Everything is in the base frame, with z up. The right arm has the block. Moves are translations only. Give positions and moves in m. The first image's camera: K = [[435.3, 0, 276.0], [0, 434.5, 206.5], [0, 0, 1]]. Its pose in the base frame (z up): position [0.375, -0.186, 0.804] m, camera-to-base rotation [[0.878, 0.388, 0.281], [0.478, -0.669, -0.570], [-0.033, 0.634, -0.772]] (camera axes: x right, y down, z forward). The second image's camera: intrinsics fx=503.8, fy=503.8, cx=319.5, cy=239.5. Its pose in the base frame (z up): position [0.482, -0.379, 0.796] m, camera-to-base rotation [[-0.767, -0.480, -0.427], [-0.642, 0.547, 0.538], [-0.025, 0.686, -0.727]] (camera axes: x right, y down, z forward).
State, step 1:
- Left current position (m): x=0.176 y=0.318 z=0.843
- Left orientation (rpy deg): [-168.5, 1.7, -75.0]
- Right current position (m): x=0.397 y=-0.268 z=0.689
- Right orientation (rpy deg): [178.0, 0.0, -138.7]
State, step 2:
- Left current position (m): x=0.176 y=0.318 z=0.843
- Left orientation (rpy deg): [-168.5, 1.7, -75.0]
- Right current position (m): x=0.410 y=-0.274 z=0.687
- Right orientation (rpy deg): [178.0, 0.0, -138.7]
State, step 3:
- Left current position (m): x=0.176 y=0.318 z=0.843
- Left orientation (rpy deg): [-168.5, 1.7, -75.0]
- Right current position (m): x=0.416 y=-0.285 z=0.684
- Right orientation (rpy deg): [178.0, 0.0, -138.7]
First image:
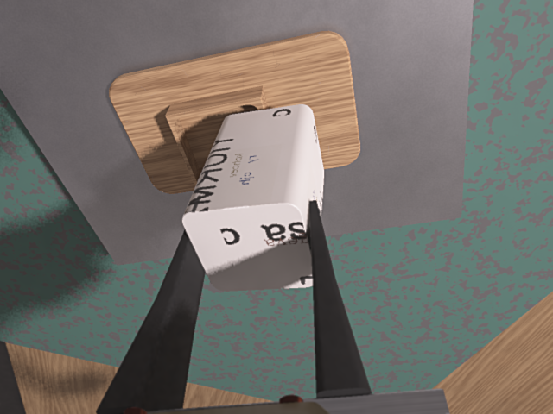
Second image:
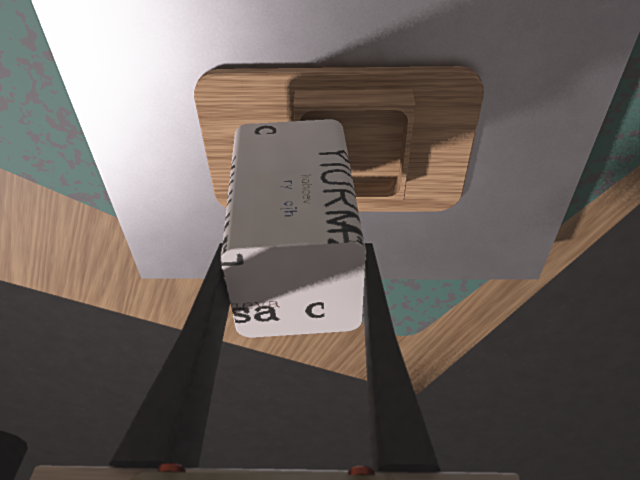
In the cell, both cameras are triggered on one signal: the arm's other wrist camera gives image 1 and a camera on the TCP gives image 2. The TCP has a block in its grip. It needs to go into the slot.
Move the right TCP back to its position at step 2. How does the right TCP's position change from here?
x=-0.006 y=0.011 z=0.003
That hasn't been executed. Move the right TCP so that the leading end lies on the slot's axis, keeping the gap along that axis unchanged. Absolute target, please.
x=0.398 y=-0.301 z=0.684
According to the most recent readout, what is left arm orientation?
[-168.5, 1.7, -75.0]
